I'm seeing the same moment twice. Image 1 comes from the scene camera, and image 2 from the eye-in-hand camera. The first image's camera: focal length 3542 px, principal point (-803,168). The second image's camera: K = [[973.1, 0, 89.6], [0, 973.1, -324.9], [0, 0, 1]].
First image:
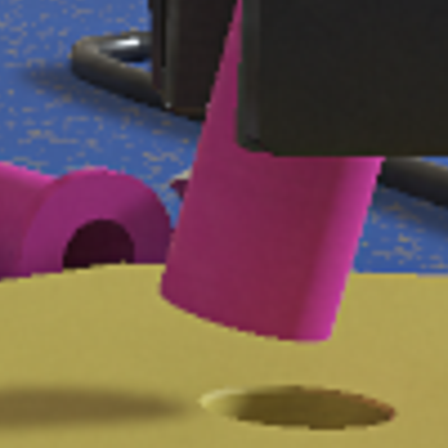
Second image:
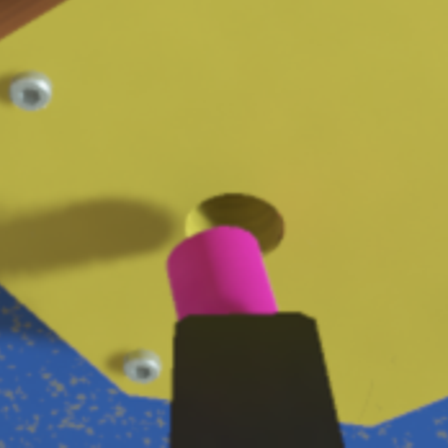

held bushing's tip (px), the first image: (243,312)
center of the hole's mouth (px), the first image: (297,406)
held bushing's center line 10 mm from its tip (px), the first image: (281,178)
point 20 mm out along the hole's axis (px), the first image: (312,125)
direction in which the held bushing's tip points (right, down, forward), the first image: [-0.19, 0.95, 0.25]
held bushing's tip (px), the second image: (212,258)
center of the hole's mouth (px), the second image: (235,228)
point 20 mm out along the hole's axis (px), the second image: (249,386)
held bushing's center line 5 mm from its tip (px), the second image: (222,297)
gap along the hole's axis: 6 mm
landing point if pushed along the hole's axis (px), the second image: (209,214)
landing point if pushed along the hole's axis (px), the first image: (239,397)
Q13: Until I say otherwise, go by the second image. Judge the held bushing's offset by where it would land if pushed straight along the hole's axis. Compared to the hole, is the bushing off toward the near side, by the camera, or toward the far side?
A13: Toward the near side, 3 mm.
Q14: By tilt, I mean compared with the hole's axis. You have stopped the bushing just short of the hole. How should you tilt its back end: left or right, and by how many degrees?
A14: Left, 11°
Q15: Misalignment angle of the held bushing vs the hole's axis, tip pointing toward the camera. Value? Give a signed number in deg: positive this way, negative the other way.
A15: 5
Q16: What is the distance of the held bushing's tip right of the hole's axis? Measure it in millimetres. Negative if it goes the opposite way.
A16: -3
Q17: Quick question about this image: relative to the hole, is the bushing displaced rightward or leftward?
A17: It's displaced leftward.
